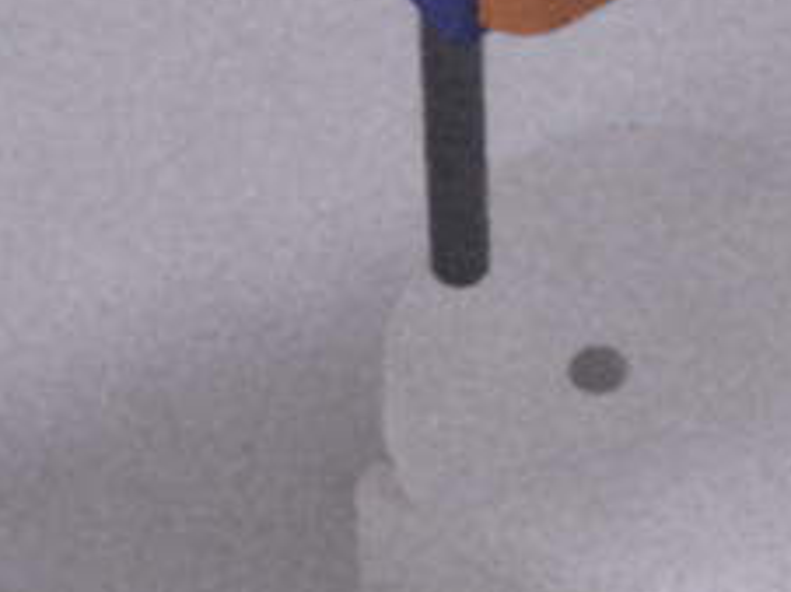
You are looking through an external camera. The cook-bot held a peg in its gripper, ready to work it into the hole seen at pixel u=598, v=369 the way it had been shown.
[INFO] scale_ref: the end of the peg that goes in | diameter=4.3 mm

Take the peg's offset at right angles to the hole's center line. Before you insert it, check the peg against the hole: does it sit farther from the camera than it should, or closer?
Closer
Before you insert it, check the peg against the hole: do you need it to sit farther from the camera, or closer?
Farther
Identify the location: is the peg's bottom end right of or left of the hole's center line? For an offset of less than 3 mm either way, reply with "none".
left
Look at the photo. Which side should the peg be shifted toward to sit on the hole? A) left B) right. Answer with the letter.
B
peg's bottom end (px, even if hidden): (460,268)
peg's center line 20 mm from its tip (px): (453,85)
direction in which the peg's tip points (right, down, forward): [-0.01, 0.59, 0.81]
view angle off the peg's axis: 38 degrees
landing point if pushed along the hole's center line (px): (464,442)
